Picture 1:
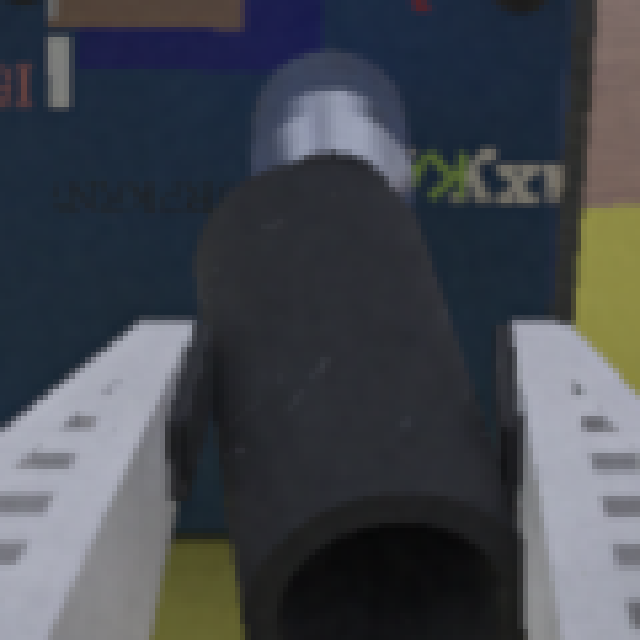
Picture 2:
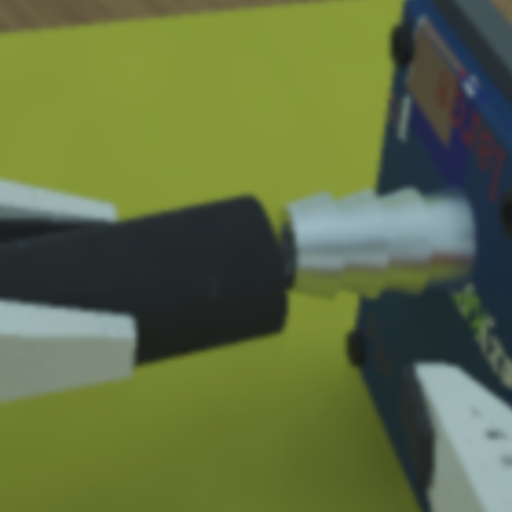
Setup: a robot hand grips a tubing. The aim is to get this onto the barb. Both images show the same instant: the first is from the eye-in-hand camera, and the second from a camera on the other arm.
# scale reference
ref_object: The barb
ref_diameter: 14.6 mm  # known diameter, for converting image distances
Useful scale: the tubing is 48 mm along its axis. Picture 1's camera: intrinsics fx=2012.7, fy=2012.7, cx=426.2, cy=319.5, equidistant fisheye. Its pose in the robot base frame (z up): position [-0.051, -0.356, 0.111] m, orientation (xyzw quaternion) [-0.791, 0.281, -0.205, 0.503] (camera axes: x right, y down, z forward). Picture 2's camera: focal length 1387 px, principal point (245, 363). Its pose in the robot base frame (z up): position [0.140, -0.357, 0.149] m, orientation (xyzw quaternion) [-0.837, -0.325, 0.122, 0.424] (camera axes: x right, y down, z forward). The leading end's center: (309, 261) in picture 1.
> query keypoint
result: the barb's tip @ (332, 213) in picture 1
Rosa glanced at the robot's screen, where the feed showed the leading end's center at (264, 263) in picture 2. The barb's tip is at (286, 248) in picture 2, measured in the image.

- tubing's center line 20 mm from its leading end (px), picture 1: (338, 387)
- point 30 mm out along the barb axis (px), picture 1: (336, 365)
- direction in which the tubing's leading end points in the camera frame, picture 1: [-0.16, -0.51, 0.85]
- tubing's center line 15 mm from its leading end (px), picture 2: (157, 287)
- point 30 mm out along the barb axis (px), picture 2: (59, 261)
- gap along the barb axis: 0.0023 m
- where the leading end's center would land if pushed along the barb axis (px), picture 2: (281, 263)
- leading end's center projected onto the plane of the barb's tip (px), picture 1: (309, 250)
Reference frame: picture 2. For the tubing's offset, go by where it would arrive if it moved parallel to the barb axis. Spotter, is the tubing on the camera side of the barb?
No
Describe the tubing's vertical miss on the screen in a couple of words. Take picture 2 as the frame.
Too far down
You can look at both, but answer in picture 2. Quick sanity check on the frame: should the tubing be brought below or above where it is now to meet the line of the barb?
Above
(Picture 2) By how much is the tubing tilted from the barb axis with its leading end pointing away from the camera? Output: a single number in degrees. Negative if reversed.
2
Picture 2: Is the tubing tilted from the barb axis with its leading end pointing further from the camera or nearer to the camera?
further
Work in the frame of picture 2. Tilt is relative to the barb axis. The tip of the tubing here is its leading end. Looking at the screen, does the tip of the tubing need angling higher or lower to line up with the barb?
Lower
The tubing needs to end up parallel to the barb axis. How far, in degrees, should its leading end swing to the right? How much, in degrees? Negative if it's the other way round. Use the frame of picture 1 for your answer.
6
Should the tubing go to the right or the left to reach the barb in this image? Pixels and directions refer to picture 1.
The right
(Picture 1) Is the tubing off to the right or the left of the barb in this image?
The left
